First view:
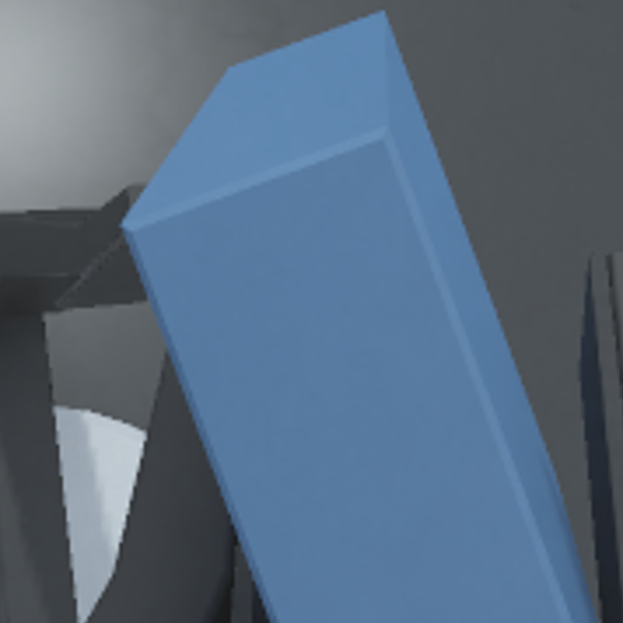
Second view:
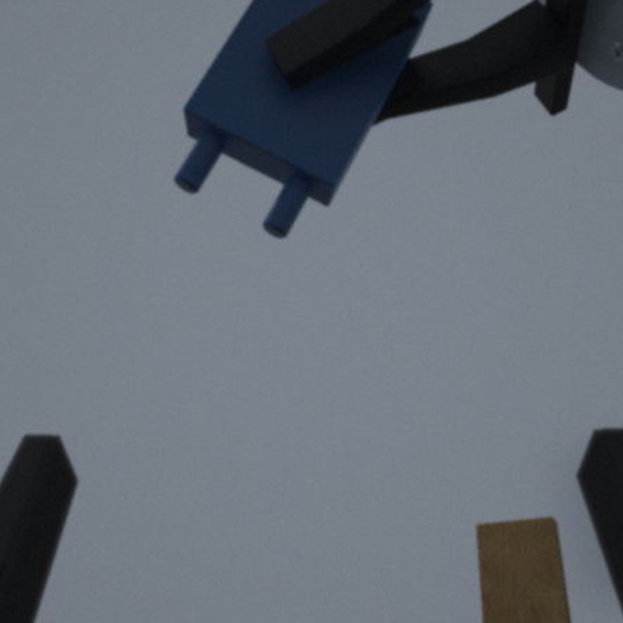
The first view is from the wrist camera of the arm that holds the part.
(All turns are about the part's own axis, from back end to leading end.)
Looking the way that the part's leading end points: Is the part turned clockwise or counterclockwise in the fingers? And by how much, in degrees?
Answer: counterclockwise, 19°
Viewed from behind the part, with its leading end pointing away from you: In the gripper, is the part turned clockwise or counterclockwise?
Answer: counterclockwise
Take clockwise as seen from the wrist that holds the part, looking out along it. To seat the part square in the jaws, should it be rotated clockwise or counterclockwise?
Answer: clockwise
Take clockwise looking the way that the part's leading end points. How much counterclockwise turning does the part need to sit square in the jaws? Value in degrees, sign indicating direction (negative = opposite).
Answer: -19
